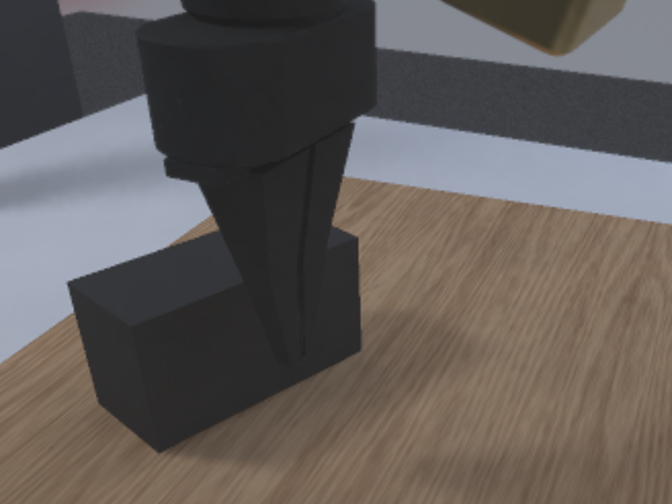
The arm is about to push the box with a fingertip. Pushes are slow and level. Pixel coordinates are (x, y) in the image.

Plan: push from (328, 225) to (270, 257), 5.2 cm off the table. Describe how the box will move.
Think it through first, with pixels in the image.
In the image, it goes mostly left.
The center of mass is at (228, 319). Projected to the push's height, it's at (223, 283).
The push's line passes through the center of mass.
Pushing left, through the center of mass, slides it with almost no turn.
Answer: It slides along with almost no turn.
